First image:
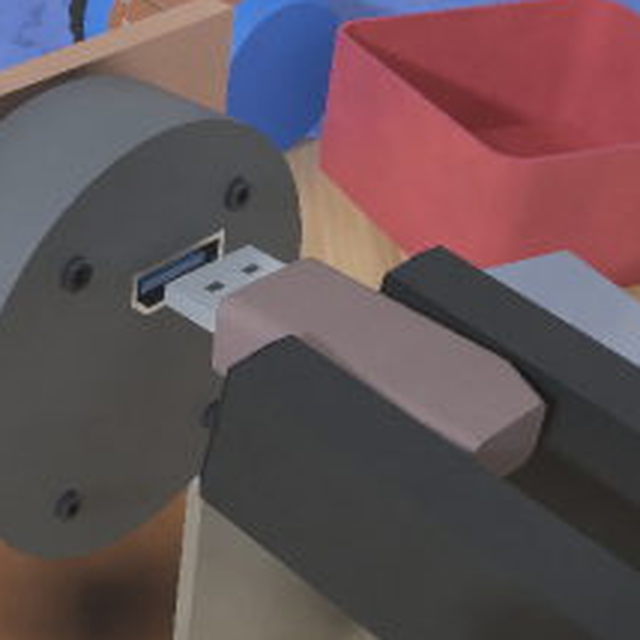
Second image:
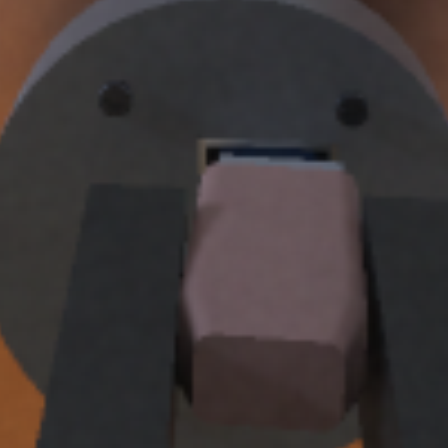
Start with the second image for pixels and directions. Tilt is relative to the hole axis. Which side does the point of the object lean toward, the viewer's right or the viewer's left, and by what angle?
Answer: The viewer's right, 3°

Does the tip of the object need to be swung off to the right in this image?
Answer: No.

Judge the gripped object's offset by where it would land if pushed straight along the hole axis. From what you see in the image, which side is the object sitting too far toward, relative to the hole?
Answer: The right
